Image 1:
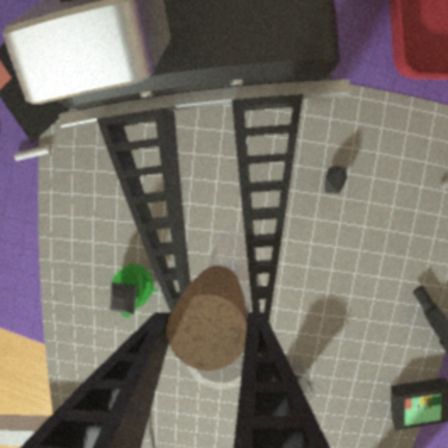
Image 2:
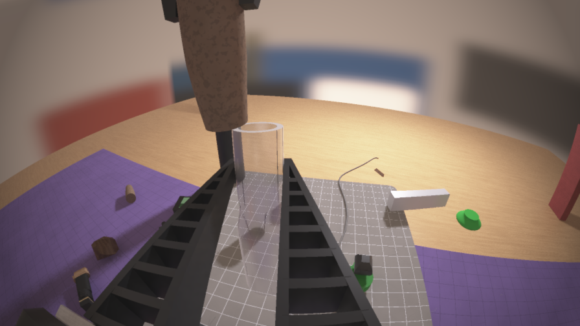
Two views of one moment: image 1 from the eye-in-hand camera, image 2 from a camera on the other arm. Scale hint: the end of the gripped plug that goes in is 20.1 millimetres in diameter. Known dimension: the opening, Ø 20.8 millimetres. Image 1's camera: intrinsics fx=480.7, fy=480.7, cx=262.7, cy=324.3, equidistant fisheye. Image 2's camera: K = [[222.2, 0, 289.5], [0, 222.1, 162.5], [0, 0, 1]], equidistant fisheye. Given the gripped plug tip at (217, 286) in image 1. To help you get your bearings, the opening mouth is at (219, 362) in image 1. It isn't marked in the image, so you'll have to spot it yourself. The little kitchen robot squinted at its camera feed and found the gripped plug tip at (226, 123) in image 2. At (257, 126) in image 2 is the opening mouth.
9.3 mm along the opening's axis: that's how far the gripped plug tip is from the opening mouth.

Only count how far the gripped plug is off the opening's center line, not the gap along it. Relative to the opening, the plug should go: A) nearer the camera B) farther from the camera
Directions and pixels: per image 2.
B
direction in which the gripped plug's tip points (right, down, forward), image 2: [0.06, 0.85, 0.52]
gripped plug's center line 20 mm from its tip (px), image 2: (217, 67)

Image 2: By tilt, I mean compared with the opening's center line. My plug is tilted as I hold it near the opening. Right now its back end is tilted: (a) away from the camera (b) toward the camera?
b

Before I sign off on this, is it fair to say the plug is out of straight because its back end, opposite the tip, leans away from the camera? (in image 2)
No

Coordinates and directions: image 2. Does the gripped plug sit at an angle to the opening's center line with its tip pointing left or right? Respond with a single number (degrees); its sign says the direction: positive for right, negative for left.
5

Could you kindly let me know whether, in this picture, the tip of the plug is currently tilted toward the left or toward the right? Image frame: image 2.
The tip is tilted toward the right.
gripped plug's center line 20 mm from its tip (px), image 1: (213, 303)
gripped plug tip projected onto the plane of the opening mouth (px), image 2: (228, 148)
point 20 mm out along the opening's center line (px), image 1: (214, 393)

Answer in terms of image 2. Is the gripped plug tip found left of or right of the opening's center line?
left

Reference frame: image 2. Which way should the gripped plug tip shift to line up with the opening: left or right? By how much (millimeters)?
13 mm right
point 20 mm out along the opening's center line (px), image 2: (256, 88)
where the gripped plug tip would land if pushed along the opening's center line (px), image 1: (220, 275)
